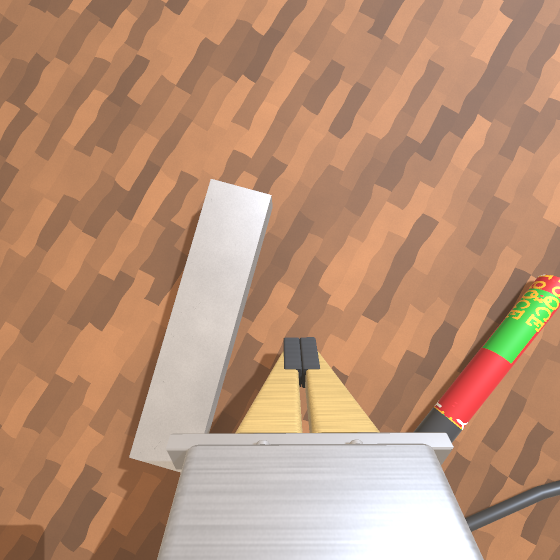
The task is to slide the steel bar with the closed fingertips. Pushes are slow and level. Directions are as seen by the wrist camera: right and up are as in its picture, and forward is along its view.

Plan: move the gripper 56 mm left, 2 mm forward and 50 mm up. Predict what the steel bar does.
It slides, and turns counterclockwise by about 25° (seen from above).

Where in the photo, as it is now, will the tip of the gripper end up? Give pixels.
(201, 258)

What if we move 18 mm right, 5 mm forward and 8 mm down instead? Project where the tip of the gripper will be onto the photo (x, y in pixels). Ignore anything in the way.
(329, 359)
